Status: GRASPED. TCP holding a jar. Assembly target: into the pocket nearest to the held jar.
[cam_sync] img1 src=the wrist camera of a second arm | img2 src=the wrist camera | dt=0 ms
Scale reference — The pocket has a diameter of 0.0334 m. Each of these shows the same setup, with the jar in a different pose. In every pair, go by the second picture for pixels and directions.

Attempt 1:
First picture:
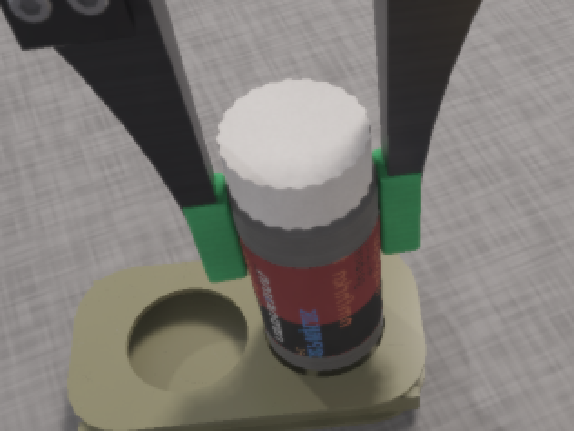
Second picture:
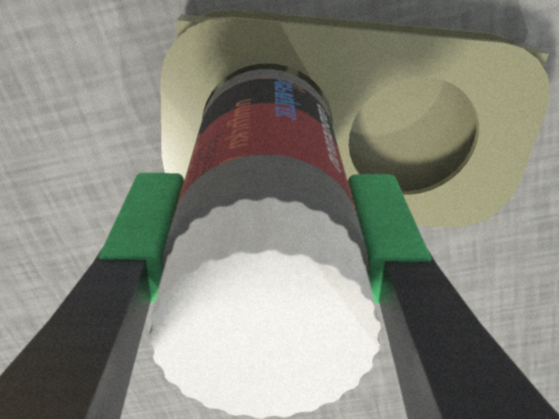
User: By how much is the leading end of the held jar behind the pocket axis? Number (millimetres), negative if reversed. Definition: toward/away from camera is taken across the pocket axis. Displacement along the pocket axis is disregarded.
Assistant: +0.3
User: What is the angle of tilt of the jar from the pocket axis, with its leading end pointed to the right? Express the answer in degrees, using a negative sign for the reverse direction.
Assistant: 0.0

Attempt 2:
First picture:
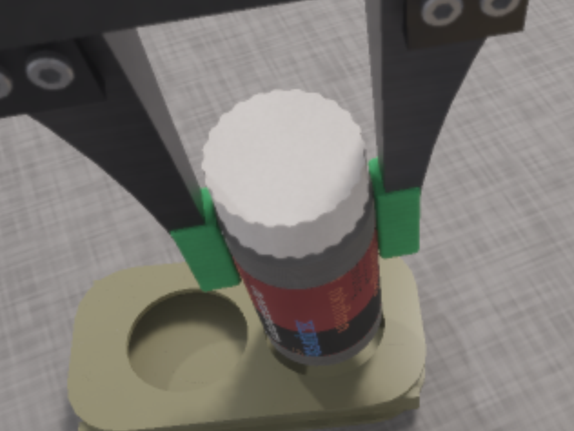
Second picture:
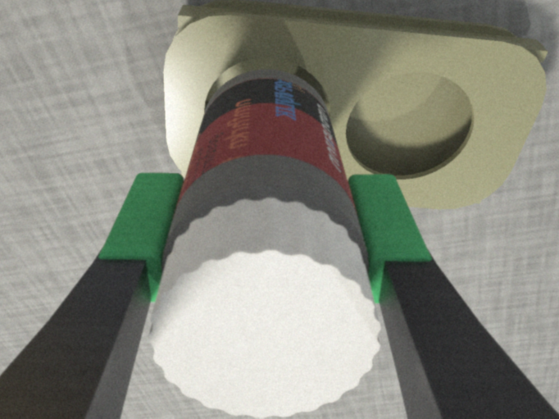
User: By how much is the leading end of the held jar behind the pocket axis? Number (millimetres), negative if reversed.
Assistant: 0.0
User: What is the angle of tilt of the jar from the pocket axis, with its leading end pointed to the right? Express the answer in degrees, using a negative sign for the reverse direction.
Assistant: -1.5

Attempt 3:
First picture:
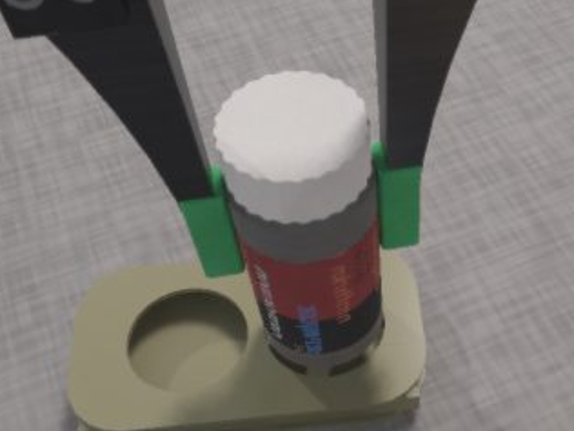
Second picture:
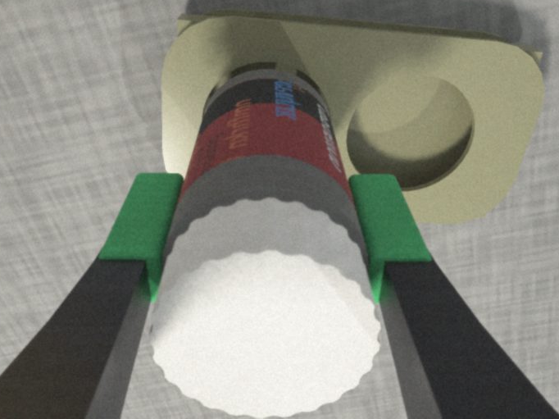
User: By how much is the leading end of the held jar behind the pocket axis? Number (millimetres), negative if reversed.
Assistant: 0.0
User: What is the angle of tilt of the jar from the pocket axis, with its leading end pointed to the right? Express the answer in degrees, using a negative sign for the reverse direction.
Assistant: 0.0

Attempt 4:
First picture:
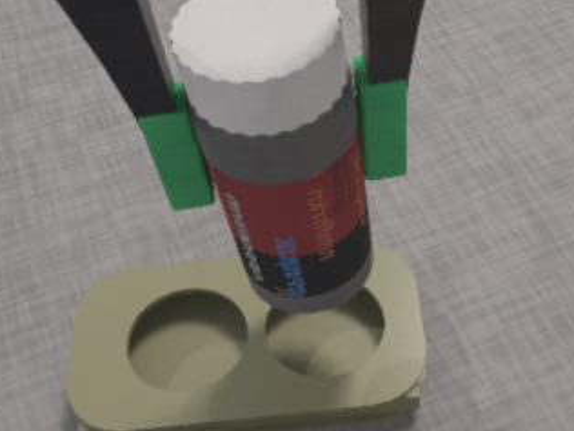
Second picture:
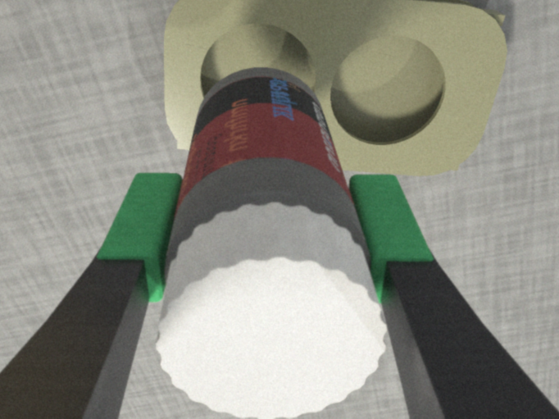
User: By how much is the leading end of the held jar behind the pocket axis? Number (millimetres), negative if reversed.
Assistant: +4.0
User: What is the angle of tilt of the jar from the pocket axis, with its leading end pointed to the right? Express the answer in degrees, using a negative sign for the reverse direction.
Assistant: -2.0
